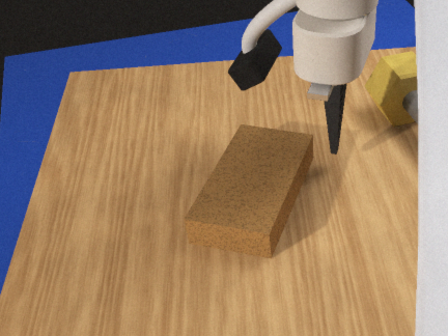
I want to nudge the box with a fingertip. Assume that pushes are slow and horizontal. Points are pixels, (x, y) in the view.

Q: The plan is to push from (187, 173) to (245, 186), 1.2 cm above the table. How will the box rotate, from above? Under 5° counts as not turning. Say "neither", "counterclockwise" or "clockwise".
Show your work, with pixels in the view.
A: In the view, it goes mostly right.
The center of mass is at (254, 185).
The push's line passes through the center of mass.
Pushing right, through the center of mass, slides it with almost no turn.
Answer: neither
